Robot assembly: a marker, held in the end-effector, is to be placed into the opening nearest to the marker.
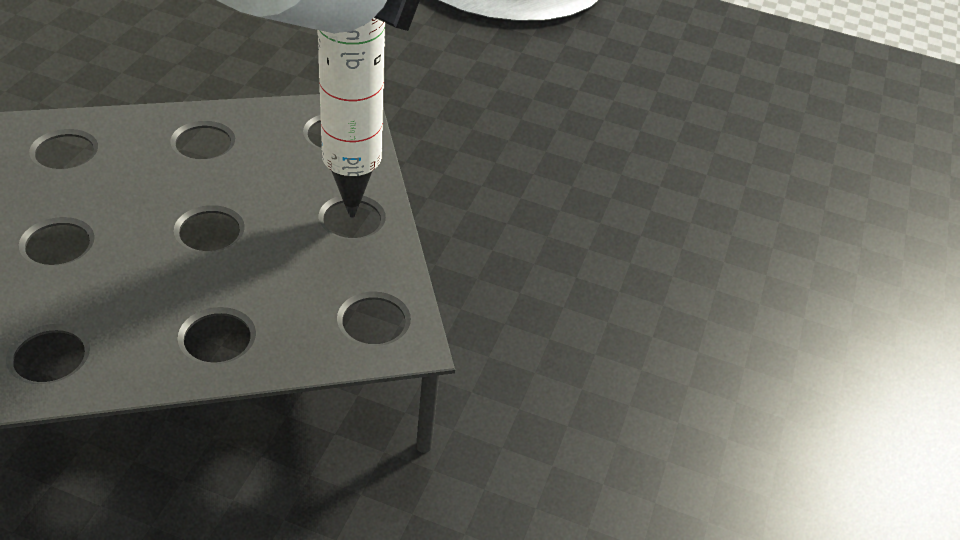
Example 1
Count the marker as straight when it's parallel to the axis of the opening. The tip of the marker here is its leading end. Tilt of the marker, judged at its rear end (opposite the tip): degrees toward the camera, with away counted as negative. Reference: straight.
3°
